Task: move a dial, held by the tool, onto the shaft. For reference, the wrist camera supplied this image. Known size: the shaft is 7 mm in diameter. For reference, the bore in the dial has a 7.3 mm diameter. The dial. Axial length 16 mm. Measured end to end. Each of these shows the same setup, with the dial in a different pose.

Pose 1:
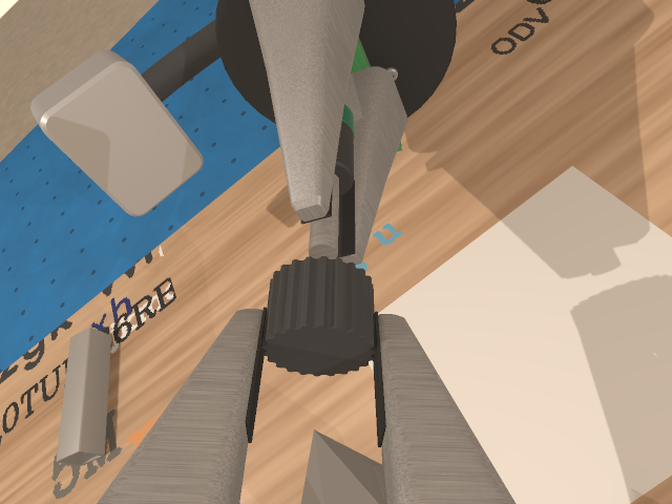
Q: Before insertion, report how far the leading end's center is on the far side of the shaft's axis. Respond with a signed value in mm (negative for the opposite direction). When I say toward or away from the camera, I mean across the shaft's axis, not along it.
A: 0
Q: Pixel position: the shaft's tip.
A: (323, 253)
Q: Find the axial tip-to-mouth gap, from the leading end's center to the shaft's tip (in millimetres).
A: 9 mm

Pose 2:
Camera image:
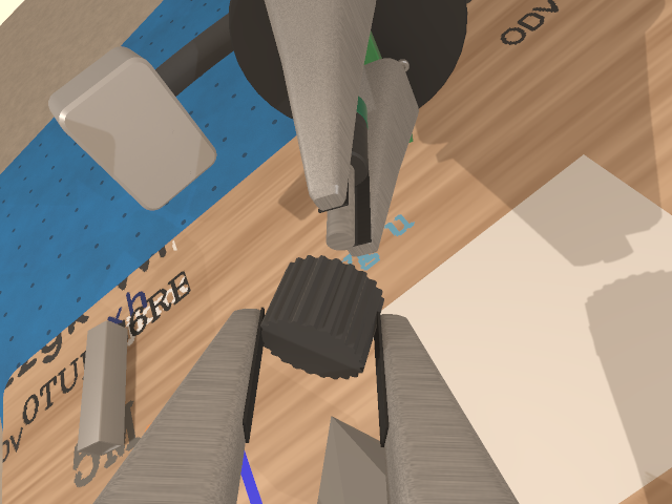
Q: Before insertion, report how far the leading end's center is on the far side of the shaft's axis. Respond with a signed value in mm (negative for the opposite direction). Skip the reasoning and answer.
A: 0
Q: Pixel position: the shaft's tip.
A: (340, 242)
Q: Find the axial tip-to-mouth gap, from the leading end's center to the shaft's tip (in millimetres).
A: 13 mm

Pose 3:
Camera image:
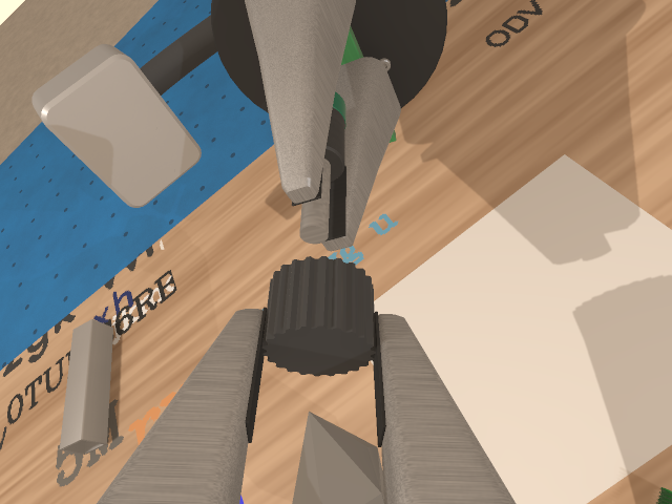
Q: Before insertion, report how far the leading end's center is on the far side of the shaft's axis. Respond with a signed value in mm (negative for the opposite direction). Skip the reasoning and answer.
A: 0
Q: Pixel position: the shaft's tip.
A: (313, 235)
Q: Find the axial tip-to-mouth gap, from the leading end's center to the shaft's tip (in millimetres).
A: 15 mm

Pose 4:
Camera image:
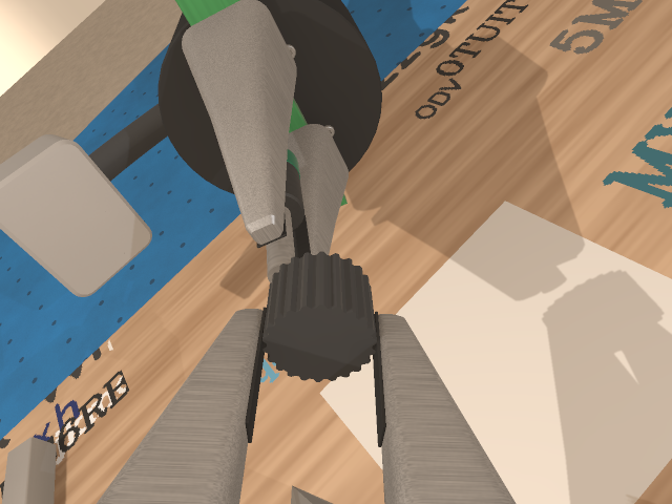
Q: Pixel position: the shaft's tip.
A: (282, 276)
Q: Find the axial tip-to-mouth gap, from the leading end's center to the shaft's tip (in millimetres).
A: 6 mm

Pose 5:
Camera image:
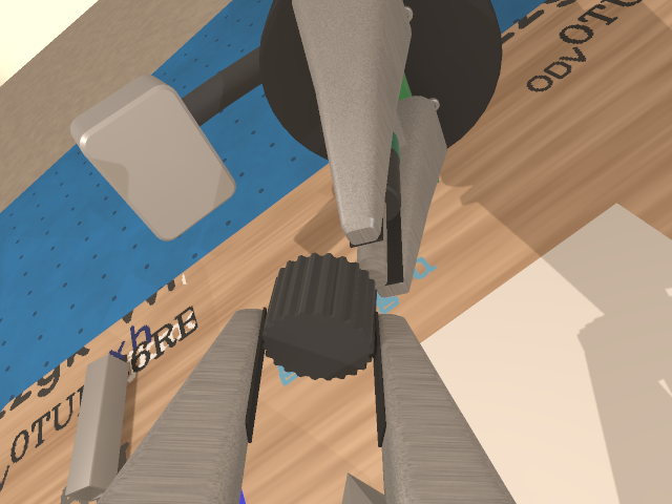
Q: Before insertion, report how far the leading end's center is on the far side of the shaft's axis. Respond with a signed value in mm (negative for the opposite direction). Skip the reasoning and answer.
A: +3
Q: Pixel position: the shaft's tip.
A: (371, 280)
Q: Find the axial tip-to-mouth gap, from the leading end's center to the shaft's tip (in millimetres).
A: 1 mm
